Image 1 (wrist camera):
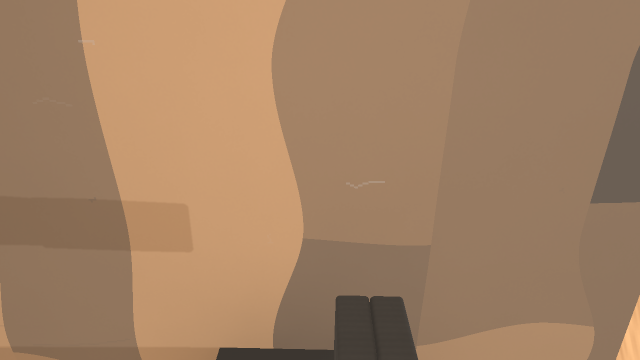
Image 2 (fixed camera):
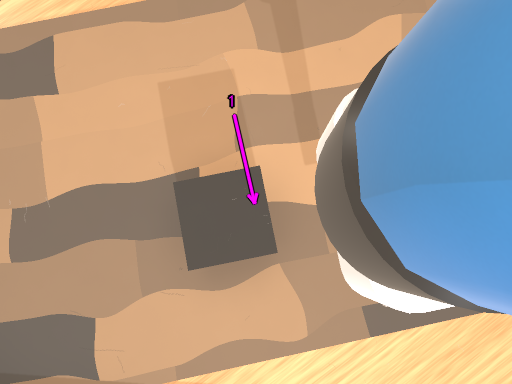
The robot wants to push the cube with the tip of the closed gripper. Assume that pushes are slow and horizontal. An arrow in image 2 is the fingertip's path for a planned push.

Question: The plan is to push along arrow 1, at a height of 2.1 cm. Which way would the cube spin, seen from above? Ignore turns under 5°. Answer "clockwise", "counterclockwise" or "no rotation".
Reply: clockwise
